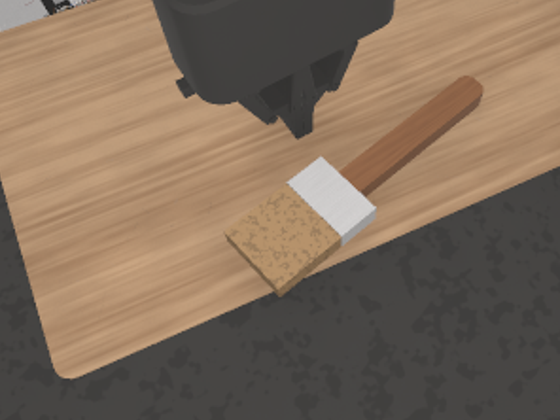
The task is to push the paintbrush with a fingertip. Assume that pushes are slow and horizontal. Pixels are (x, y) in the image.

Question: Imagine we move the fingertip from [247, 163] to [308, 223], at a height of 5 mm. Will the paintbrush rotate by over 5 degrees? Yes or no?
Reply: Yes
